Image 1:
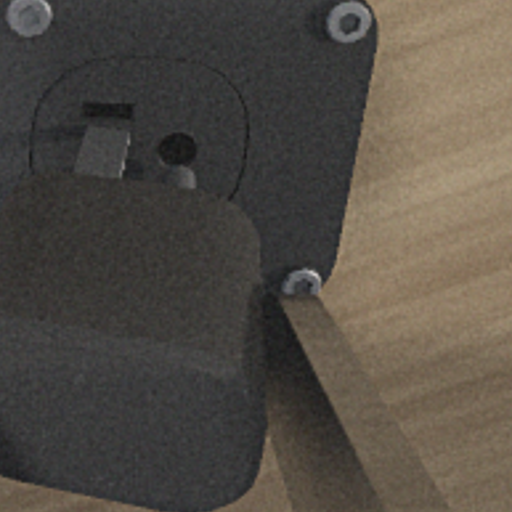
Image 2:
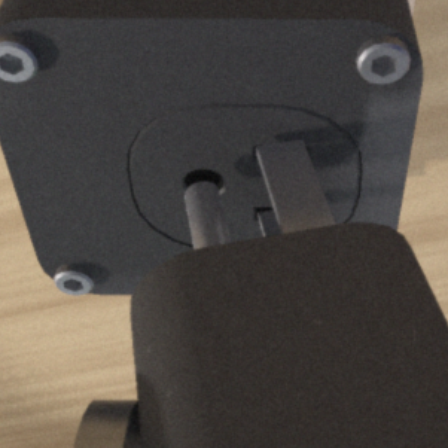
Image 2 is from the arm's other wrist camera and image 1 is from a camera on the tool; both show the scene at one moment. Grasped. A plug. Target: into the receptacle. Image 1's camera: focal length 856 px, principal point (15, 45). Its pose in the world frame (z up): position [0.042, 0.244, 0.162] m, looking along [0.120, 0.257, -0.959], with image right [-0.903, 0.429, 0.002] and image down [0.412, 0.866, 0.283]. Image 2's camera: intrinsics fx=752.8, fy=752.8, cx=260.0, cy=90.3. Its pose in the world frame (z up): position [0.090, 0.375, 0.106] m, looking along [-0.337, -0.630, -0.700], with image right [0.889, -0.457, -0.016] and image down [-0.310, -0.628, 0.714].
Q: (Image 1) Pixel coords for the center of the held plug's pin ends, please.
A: (140, 171)

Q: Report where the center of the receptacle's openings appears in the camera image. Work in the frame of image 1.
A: (138, 150)

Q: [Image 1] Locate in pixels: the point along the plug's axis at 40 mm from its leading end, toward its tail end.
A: (104, 365)

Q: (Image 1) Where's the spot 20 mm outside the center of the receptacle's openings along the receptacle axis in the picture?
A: (158, 223)

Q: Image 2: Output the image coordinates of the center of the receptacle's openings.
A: (244, 184)

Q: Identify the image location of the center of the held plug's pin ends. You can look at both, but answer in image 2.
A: (243, 185)

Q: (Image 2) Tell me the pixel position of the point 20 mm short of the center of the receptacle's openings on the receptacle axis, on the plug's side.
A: (239, 305)

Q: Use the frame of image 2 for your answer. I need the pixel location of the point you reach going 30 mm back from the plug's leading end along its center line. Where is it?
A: (295, 376)

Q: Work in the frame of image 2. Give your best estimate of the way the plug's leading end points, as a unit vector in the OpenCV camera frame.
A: [-0.21, -0.59, 0.78]

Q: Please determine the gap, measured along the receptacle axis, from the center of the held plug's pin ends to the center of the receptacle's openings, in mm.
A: 2 mm

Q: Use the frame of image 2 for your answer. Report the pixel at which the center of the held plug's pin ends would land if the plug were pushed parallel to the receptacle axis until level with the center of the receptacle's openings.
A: (243, 173)

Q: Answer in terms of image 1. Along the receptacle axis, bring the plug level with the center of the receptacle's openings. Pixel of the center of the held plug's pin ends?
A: (138, 164)

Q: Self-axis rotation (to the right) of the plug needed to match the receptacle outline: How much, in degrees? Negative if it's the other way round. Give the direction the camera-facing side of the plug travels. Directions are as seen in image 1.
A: 0

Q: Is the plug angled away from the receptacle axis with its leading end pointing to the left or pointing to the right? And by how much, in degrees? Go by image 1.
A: right, 13 deg

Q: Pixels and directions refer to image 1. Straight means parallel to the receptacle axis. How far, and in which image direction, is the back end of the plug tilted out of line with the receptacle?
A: 13° to the left

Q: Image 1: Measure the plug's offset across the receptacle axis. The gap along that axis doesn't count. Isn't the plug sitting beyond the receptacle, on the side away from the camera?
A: Yes
